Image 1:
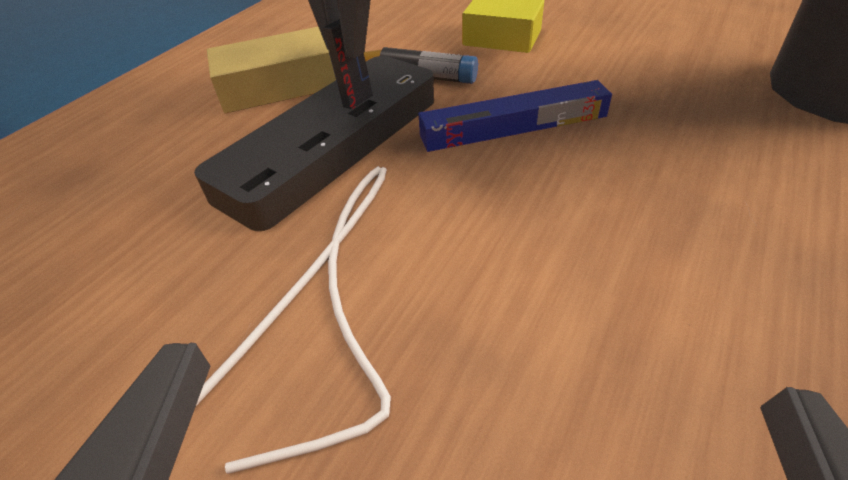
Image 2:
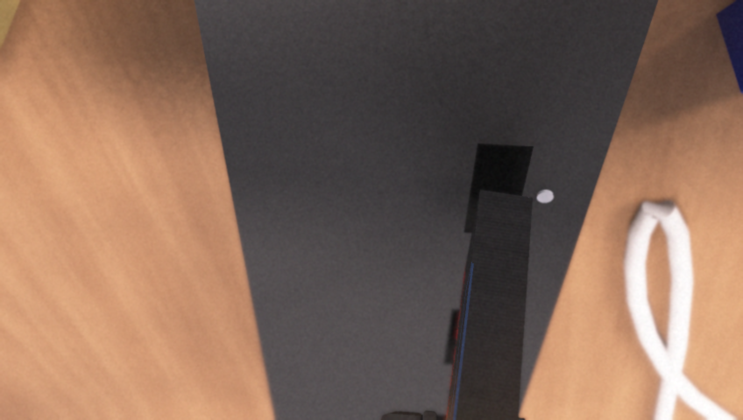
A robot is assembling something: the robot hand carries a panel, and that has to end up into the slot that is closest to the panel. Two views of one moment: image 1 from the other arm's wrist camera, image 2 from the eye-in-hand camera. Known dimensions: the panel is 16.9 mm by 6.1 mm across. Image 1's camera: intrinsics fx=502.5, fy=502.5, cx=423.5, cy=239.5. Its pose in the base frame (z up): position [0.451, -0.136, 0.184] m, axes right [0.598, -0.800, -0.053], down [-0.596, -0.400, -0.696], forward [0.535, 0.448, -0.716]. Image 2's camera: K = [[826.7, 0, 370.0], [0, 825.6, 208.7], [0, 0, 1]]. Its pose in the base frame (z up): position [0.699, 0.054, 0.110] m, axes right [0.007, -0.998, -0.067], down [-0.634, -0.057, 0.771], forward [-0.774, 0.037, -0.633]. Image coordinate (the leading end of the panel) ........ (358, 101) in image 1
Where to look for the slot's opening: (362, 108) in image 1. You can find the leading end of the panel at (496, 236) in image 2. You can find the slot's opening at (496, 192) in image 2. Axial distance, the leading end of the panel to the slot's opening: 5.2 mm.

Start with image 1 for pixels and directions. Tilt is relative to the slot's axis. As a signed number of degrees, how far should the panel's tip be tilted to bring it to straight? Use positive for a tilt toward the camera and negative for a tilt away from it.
-5°
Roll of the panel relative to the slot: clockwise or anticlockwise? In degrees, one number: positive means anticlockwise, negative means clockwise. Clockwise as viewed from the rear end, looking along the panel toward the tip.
-1
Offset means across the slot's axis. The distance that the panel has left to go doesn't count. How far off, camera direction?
1.8 mm too close to the camera.
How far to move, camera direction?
1.8 mm away from the camera.
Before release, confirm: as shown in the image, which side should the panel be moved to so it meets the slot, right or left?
Right
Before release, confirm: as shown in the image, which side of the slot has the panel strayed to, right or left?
Left
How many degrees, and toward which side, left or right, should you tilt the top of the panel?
4 degrees, right
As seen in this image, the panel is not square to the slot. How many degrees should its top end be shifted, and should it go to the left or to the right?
4 degrees, to the right
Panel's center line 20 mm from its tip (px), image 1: (349, 65)
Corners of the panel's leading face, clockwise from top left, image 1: (343, 107), (364, 93), (373, 95), (351, 109)
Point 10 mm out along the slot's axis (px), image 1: (359, 91)
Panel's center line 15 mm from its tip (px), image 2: (486, 339)
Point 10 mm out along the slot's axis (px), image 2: (498, 256)
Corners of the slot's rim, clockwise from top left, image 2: (477, 143), (533, 146), (513, 235), (463, 232)
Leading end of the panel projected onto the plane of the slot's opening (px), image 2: (495, 204)
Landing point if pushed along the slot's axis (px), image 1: (359, 110)
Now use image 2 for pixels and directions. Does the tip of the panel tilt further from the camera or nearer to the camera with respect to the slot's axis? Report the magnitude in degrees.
Further, 1°
